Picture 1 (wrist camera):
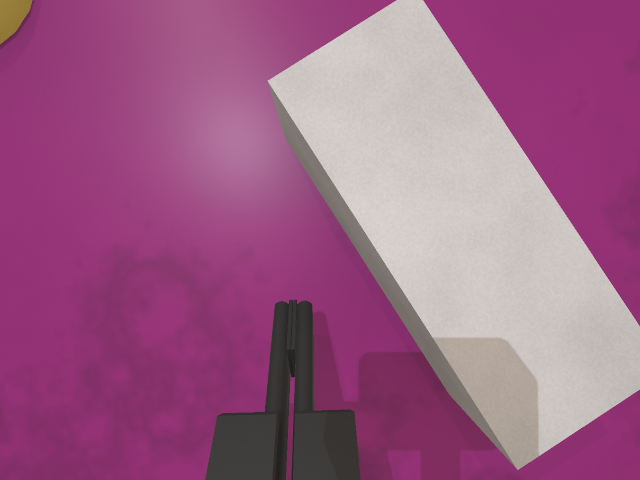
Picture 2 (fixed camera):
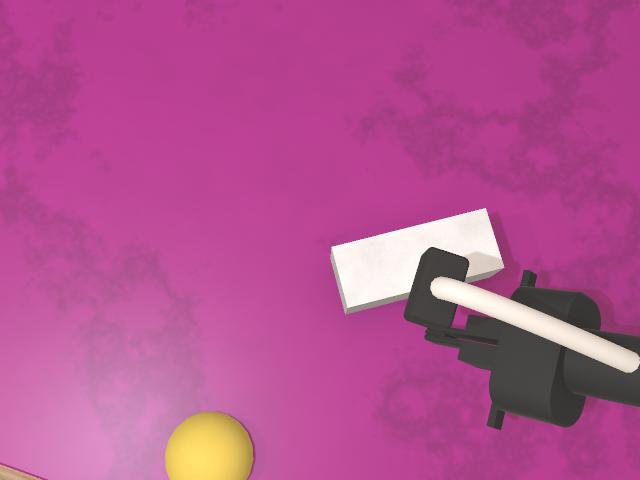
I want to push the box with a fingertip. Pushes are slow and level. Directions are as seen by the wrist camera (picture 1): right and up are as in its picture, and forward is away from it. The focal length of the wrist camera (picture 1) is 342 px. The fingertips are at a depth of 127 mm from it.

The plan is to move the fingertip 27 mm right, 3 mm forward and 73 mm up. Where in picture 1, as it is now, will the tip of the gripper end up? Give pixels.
[366, 122]

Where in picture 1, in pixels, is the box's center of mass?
[435, 229]

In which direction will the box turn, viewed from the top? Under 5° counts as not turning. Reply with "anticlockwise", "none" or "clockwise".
clockwise

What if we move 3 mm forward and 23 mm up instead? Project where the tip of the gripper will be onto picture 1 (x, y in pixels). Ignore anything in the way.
[295, 253]
